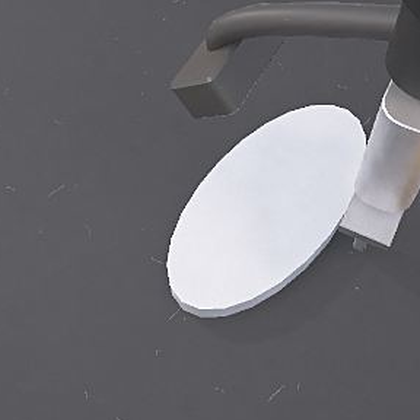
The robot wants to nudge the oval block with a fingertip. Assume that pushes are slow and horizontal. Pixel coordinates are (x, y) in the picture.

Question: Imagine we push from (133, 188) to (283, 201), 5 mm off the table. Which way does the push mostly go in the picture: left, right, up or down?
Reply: right

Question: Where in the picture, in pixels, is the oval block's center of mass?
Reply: (272, 201)

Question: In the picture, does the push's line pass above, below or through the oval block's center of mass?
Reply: Through it

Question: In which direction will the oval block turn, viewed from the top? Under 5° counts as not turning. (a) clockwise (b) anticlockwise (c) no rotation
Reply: c
